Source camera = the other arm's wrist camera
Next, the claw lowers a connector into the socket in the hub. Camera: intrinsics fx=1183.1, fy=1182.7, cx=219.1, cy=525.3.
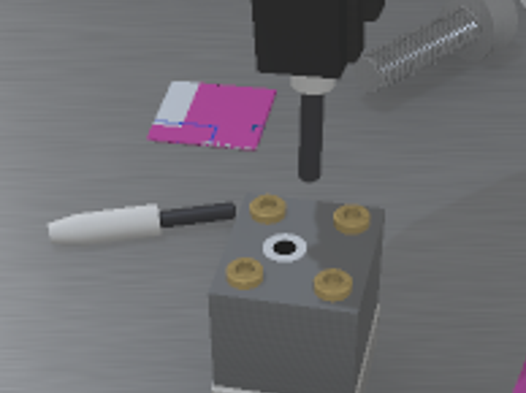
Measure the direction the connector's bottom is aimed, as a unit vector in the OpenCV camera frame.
[0.02, 0.65, 0.76]
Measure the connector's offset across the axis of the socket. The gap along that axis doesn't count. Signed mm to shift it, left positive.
4 mm
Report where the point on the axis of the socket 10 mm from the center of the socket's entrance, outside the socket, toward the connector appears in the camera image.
[284, 202]
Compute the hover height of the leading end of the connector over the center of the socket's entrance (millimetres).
13 mm
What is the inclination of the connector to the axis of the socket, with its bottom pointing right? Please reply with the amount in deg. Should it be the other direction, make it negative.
-1.1
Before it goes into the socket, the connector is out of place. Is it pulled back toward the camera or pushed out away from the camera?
Pushed out
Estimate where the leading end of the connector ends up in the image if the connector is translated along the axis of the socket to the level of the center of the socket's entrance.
[308, 239]
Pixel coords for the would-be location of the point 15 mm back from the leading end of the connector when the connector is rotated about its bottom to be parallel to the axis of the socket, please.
[310, 101]
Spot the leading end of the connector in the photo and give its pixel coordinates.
[309, 178]
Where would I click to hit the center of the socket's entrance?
[284, 247]
